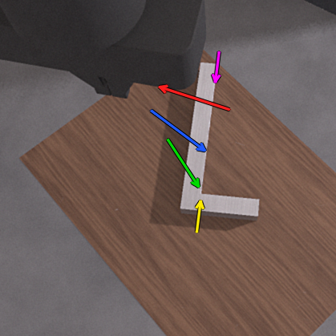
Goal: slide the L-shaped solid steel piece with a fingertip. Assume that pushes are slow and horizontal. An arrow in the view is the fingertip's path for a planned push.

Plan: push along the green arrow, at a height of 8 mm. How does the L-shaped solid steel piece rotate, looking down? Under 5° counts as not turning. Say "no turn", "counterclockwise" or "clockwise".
counterclockwise
